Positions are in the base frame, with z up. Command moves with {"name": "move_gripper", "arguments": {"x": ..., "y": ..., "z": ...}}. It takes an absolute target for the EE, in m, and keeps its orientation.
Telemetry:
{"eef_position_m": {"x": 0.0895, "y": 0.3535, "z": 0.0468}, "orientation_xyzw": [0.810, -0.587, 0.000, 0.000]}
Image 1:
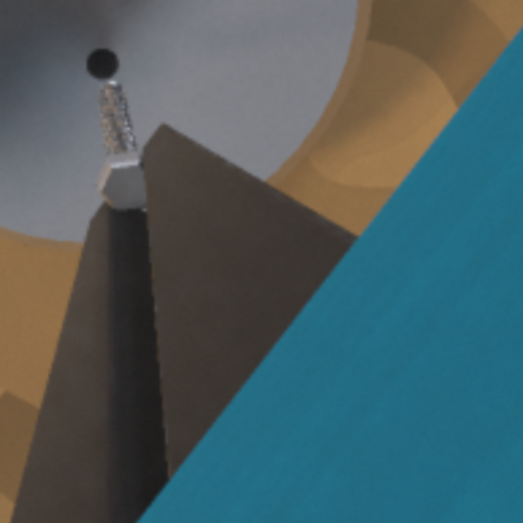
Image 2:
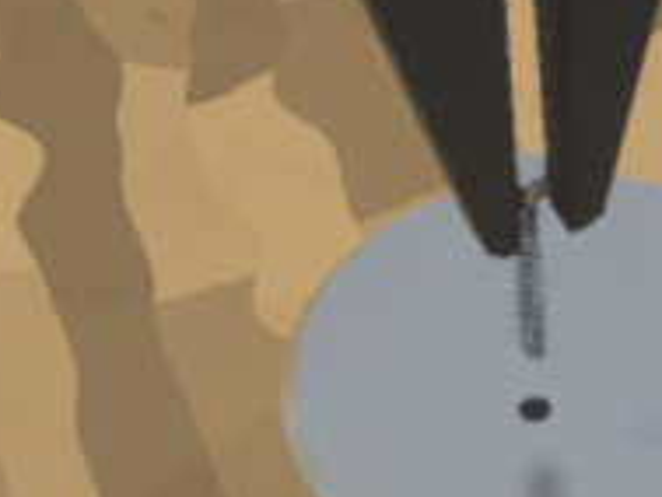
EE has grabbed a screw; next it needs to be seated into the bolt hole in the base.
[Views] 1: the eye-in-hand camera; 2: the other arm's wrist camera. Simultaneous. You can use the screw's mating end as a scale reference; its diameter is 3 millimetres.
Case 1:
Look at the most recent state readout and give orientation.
[0.810, -0.587, 0.000, 0.000]
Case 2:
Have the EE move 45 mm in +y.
{"name": "move_gripper", "arguments": {"x": 0.0895, "y": 0.3985, "z": 0.0468}}
